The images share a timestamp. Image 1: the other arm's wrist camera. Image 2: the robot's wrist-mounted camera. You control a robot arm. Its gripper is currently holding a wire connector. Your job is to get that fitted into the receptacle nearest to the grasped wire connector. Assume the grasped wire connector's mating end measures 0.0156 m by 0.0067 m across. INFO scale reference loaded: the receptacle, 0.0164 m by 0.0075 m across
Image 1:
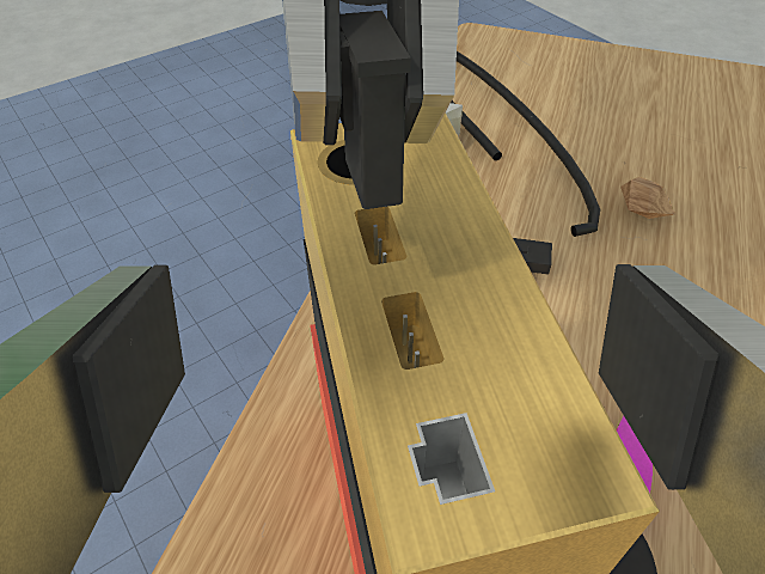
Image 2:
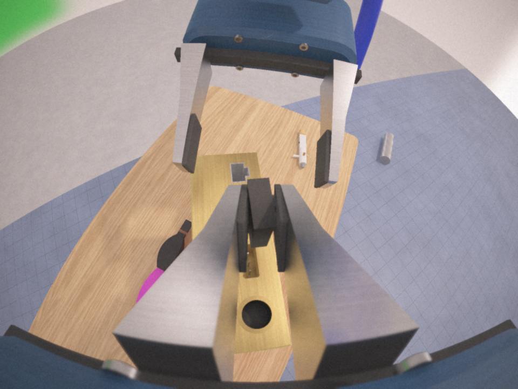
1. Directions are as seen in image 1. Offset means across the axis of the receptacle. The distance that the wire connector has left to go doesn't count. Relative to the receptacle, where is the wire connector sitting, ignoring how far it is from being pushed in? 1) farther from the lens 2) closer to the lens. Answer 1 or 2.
2
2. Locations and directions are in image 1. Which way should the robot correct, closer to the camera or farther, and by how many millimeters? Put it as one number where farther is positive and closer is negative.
+8 mm
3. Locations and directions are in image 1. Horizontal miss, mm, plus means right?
-1 mm
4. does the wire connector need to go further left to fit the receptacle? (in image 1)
no
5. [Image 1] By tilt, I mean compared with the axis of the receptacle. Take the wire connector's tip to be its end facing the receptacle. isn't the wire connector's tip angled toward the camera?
yes
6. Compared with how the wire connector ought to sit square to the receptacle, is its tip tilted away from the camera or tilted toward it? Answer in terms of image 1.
Toward it
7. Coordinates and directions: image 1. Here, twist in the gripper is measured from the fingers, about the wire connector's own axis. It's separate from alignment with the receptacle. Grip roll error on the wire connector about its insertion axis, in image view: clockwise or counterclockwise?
counterclockwise
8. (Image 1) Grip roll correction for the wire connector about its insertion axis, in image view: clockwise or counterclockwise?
clockwise
